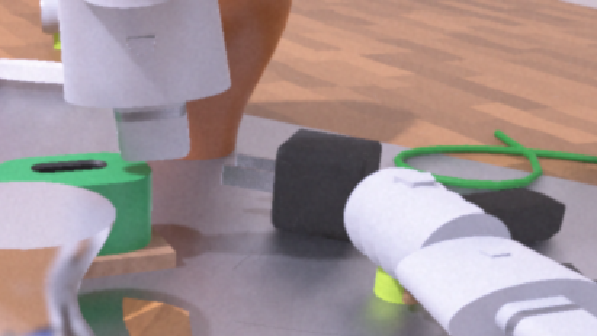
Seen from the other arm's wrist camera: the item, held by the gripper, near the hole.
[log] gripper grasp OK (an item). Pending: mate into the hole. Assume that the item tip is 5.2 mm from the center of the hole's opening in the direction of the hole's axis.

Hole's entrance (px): x=69, y=166
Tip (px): x=155, y=154
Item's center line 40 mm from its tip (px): x=138, y=8
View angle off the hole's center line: 72 deg
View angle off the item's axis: 59 deg
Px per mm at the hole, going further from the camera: 1.2
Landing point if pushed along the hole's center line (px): x=154, y=172
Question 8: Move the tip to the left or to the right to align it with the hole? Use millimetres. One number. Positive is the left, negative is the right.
23.5
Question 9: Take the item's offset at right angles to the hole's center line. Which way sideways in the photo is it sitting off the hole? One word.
right
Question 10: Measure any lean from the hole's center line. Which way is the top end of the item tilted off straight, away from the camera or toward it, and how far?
Toward the camera, 14 degrees
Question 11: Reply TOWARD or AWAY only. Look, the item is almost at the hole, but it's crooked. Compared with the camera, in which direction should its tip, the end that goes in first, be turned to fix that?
TOWARD
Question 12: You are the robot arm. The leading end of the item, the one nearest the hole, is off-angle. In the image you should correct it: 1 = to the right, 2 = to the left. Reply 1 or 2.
2
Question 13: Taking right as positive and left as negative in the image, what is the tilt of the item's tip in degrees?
7°
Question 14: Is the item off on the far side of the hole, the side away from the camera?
No
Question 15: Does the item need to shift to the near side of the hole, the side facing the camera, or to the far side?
far
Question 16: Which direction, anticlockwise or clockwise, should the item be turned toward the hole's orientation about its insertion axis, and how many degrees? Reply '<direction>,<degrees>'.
anticlockwise,18
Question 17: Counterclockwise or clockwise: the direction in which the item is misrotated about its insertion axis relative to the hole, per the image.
clockwise
